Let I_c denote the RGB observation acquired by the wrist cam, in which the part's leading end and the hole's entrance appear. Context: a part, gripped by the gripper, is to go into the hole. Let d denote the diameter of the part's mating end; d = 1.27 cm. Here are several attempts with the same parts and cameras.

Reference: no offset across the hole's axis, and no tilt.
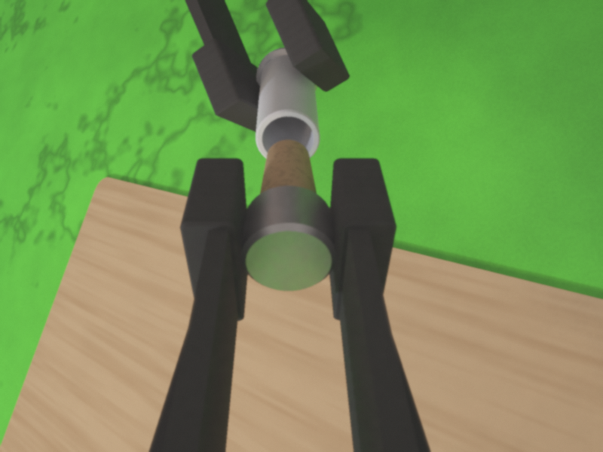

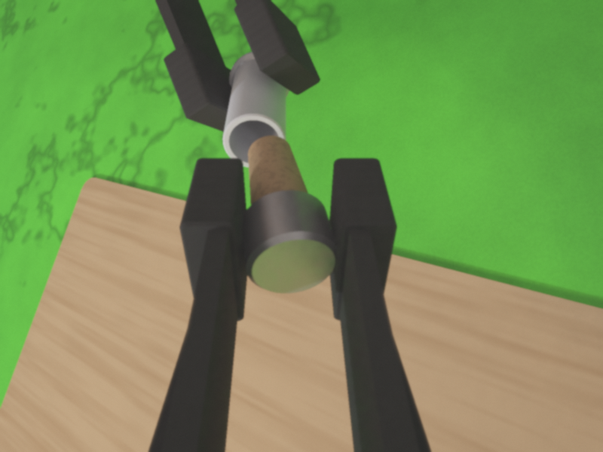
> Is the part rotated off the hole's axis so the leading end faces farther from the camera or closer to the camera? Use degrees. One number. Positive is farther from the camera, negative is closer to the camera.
-4
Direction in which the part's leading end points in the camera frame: [-0.17, -0.71, 0.68]
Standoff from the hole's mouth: 11.0 mm

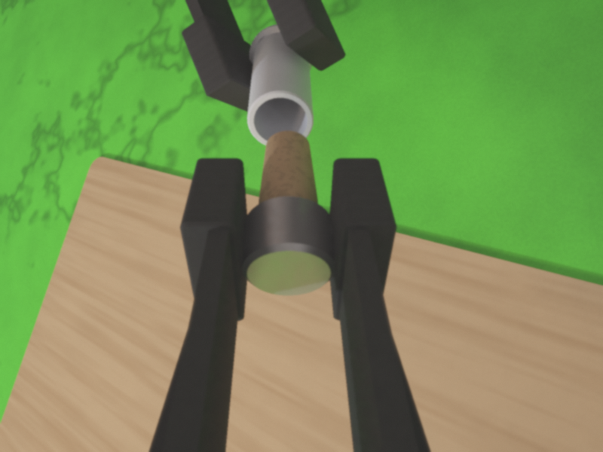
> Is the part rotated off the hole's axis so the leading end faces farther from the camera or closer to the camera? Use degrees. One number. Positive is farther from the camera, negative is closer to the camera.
-8
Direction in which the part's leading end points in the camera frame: [-0.02, -0.78, 0.62]
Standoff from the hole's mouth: 9.2 mm
